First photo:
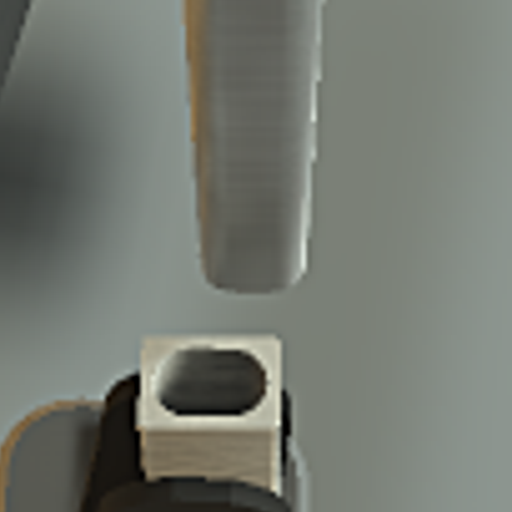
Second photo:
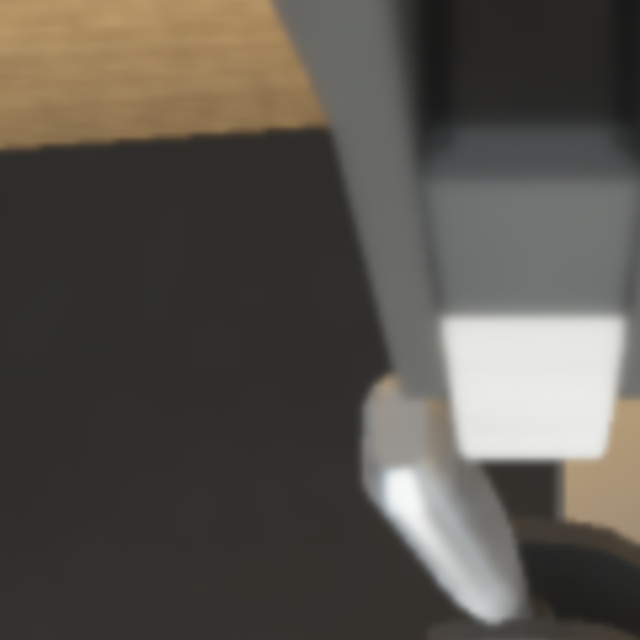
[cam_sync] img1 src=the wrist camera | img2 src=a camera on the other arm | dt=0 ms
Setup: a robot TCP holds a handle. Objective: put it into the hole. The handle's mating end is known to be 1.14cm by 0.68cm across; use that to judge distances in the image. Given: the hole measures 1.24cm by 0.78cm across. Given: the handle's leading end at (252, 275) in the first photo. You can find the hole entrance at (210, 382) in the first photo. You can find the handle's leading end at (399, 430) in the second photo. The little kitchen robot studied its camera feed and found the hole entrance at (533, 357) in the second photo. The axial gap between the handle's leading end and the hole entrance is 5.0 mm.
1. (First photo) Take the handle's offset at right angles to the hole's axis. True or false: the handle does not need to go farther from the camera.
True
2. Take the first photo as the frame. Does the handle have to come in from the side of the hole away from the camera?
Yes
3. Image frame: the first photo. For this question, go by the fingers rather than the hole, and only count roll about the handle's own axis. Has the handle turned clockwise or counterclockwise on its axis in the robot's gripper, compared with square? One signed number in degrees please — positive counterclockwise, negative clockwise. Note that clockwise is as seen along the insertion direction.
0.0
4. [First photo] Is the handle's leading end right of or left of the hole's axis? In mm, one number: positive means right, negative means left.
4.9
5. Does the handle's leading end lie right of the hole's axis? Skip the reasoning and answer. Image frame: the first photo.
Yes
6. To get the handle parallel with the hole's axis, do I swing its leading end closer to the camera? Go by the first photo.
Yes
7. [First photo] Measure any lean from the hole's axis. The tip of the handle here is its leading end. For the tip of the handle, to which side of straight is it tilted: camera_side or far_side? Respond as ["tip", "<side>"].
["tip", "far_side"]
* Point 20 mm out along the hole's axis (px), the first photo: (206, 300)
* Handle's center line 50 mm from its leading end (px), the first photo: (252, 49)
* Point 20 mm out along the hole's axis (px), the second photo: (533, 419)
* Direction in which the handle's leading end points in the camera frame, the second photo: [-0.07, -0.17, -0.98]
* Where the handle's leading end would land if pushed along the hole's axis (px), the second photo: (395, 415)
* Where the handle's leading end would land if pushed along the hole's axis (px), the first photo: (252, 296)
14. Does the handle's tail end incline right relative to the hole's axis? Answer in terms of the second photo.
Yes
